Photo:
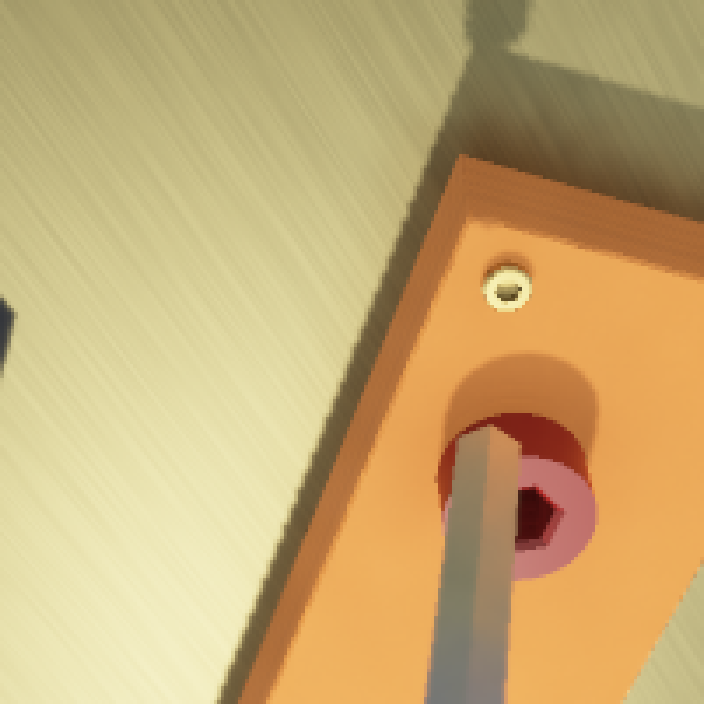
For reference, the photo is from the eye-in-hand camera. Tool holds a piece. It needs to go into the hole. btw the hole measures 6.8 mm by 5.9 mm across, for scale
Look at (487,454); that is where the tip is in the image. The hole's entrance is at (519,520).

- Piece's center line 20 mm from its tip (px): (476,576)
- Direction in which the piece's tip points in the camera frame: [0.18, -0.46, 0.87]
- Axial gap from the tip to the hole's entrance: 9.0 mm
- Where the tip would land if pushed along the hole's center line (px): (478,397)
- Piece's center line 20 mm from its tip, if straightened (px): (512,606)
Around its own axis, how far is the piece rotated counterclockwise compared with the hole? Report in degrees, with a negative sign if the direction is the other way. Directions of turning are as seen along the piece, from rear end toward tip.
15
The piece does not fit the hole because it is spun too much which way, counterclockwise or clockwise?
counterclockwise
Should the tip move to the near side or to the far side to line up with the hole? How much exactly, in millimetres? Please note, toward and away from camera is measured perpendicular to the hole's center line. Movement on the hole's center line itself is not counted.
14.0 mm to the far side
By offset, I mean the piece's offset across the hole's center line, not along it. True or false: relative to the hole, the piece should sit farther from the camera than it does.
True
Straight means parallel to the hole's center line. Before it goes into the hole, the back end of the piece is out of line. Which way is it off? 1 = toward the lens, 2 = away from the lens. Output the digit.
1
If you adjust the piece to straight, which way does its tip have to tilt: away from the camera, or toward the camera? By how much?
Toward the camera, 9 degrees
